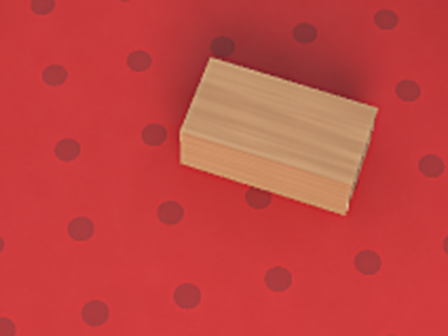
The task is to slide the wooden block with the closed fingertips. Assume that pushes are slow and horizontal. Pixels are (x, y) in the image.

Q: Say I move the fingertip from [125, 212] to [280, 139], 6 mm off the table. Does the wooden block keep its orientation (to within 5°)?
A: No
